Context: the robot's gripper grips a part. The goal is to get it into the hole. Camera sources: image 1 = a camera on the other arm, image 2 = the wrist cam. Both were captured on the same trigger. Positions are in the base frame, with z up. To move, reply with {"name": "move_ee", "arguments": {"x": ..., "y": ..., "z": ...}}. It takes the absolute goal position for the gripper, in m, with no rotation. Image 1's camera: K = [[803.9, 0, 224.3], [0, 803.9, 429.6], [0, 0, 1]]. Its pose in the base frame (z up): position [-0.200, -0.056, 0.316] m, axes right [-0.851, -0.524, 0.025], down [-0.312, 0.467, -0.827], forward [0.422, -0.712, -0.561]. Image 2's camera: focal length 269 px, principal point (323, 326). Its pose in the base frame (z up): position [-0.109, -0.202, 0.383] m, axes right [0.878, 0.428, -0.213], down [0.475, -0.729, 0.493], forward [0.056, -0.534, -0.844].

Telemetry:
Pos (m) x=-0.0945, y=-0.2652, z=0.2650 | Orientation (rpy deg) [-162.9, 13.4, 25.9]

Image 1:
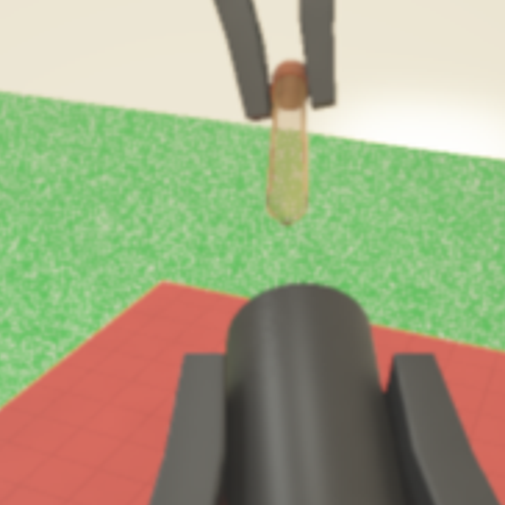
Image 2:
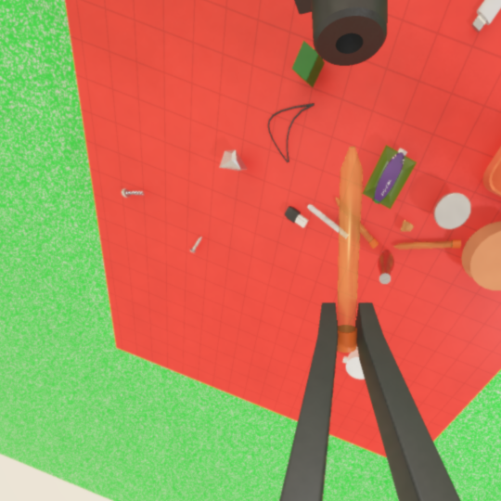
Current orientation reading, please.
[-162.9, 13.4, 25.9]

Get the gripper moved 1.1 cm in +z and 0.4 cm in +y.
{"name": "move_ee", "arguments": {"x": -0.0945, "y": -0.2612, "z": 0.2760}}

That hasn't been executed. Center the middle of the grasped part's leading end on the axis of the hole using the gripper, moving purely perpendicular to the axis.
{"name": "move_ee", "arguments": {"x": -0.0948, "y": -0.2660, "z": 0.2627}}
